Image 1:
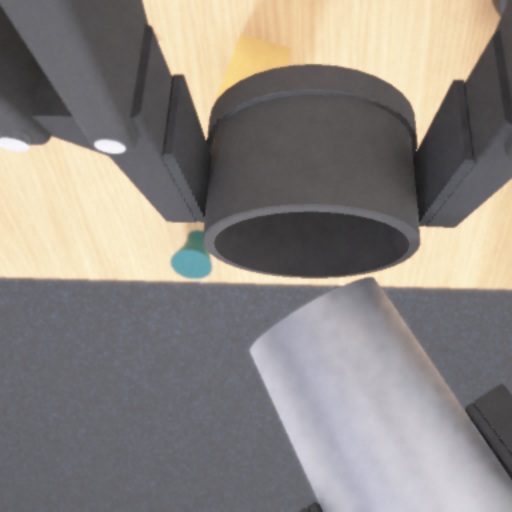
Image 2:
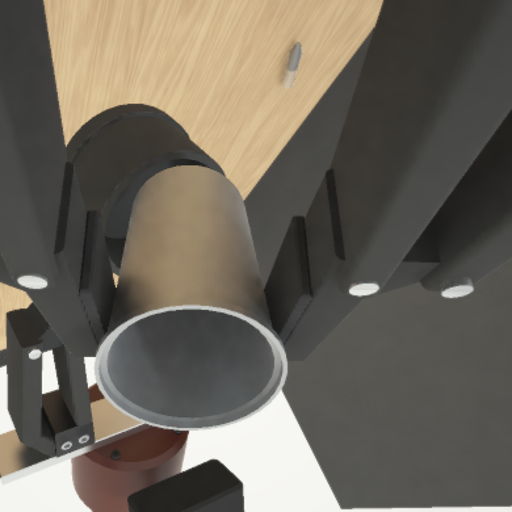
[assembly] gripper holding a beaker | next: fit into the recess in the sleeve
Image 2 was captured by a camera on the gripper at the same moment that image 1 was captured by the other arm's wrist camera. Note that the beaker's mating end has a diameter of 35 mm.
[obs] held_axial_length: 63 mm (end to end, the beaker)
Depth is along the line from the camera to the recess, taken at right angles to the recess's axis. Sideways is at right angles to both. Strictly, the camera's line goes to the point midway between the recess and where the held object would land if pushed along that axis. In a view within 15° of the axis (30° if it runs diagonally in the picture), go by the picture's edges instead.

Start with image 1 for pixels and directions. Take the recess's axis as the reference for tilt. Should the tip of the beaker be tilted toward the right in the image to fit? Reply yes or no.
yes
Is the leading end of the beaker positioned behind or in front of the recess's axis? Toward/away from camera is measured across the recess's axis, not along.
behind
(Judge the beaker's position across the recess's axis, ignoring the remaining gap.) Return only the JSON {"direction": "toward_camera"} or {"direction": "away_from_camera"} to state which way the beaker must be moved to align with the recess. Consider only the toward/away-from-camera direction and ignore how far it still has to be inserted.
{"direction": "toward_camera"}
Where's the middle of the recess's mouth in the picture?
[311, 249]
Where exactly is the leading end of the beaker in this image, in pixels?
[314, 315]
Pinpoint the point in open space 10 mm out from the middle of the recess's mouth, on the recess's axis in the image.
[310, 291]
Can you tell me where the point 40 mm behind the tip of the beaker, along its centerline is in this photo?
[406, 480]
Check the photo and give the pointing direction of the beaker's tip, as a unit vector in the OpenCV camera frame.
[-0.48, -0.79, 0.38]
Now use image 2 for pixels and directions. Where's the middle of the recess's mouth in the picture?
[167, 222]
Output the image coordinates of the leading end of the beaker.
[188, 218]
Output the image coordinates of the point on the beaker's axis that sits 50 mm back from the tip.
[190, 333]
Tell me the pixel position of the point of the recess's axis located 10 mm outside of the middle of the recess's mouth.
[181, 238]
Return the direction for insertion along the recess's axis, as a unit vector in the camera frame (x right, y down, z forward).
[-0.49, -0.64, 0.59]
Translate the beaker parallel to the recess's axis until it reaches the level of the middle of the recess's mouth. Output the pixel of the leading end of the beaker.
[167, 196]
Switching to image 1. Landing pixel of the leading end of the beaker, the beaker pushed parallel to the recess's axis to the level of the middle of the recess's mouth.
[314, 262]
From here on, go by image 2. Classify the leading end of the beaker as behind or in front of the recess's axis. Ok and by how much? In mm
in front, 8.4 mm
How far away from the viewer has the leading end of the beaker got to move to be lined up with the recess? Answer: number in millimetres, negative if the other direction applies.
+8.4
